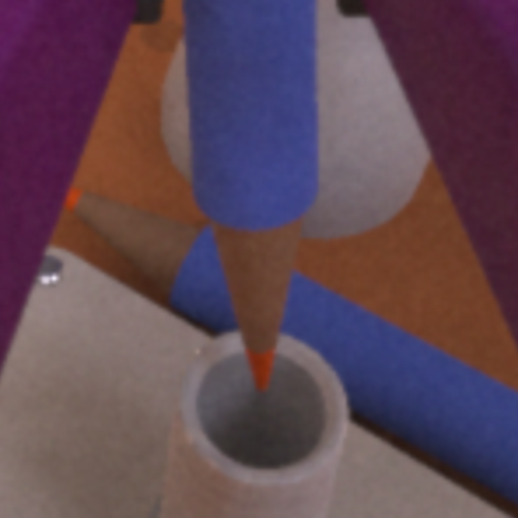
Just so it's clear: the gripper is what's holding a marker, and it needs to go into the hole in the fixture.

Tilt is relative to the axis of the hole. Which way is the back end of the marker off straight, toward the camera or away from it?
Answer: Away from the camera, by 3°.

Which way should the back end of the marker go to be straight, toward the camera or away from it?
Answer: Toward the camera, by 3°.

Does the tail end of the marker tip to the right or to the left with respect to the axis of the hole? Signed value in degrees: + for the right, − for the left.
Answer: -9

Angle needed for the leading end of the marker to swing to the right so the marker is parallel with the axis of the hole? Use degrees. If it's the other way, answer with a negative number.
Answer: -9

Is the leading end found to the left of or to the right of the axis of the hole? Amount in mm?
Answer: 0.4 mm left

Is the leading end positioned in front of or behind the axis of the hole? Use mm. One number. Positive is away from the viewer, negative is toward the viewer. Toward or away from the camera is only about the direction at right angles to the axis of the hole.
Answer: +1.6

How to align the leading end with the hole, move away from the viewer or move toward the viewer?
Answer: Toward
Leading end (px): (261,386)
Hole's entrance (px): (262,400)
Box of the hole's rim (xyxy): [197, 343, 327, 462]
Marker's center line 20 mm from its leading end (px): (257,253)
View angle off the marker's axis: 42°
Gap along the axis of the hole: 0.3 mm
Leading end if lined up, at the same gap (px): (263,398)
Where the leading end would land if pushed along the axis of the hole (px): (261,387)
